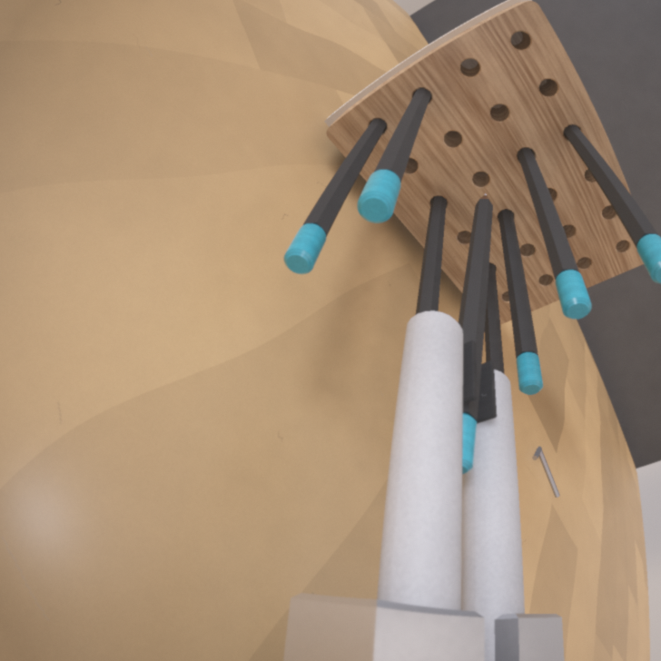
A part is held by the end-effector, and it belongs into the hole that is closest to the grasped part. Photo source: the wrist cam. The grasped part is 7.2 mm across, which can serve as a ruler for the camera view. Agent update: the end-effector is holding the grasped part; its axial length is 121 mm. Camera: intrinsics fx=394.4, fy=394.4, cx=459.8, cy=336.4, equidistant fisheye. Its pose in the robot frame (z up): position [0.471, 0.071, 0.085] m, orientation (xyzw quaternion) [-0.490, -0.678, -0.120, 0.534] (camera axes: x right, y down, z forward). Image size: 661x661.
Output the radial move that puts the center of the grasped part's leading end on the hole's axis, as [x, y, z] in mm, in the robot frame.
[-0.3, -3.0, 0.1]

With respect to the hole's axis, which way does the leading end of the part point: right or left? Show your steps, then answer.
Leading end at (485, 194)
50 mm back along its center line: (478, 260)
If it were straight, that would be at (491, 263)
The difference has a component of 13.2 px left
At about 3.1 px/mm, that's 13.2 / 3.1 = 4.3 mm
Its tail end leans asin(4.3 / 50) = 5° that way, so its leading end points right
Answer: Right

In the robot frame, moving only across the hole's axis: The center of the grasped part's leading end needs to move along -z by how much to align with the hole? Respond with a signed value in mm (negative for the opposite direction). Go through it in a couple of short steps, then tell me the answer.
Move right ≈ -1.2 mm, along [0.05, 0.44, 0.90]
Move to the far side ≈ -2.8 mm, along [0.10, 0.89, -0.44]
z: -1.2 × 0.9 + -2.8 × -0.44 = 0.2 mm
Answer: -0.2

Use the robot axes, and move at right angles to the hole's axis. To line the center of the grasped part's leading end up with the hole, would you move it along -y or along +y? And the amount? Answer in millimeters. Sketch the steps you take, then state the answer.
Move right ≈ -1.2 mm, along [0.05, 0.44, 0.90]
Move to the far side ≈ -2.8 mm, along [0.10, 0.89, -0.44]
y: -1.2 × 0.44 + -2.8 × 0.89 = -3.0 mm
Answer: -y, 3.0 mm

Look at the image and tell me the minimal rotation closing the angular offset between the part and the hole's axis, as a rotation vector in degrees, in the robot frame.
[0, -4, 4]

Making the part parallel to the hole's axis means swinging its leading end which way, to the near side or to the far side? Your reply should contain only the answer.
Near side

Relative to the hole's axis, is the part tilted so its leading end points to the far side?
Yes

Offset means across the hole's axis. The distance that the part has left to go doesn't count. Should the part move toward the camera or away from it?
toward

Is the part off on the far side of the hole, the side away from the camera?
Yes

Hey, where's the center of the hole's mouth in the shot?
(481, 179)

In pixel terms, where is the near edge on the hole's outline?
(480, 171)

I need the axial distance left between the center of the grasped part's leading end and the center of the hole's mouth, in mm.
9.8 mm

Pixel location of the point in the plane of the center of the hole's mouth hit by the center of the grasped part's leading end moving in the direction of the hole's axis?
(484, 184)
